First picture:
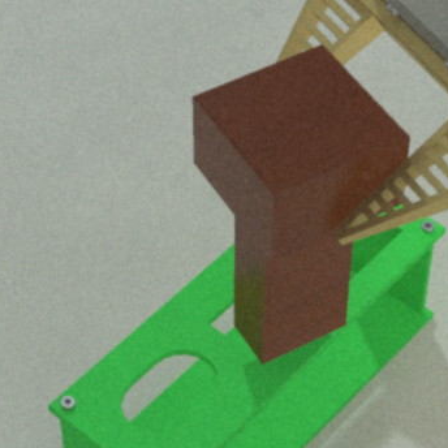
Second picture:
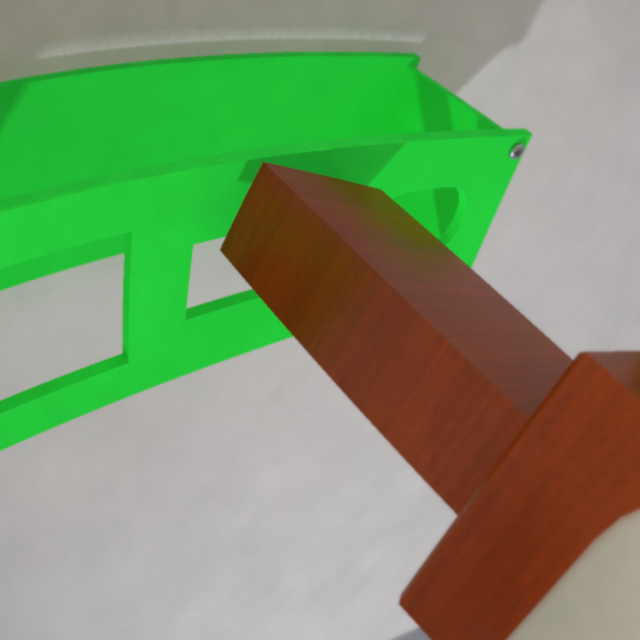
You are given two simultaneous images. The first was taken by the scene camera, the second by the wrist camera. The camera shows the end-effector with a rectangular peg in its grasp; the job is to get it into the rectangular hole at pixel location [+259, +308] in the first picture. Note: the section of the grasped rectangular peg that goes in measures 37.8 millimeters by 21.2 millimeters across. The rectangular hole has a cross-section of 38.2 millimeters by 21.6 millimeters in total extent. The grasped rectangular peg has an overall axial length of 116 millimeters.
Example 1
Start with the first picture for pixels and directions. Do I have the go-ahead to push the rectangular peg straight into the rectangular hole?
Not yet. Turn the rectangular peg 19° counterclockwise, as seen from its back end. Move the rectangular peg 12.2 mm left and 14.6 mm away from the camera. Then guide it straight in.
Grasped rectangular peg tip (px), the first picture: (289, 325)
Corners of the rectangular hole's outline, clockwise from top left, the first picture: (207, 322), (269, 266), (310, 294), (248, 351)
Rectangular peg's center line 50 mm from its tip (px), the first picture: (293, 241)
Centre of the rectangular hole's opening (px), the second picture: (257, 265)
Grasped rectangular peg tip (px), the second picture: (304, 216)
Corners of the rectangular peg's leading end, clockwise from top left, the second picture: (263, 161), (380, 189), (338, 261), (219, 250)
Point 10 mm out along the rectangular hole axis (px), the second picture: (278, 288)
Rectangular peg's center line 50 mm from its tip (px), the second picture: (443, 353)
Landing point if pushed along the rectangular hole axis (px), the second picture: (285, 197)
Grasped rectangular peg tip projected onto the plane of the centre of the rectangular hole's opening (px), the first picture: (289, 339)

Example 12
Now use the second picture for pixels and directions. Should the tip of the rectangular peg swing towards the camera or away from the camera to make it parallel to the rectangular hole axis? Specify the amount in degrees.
0°
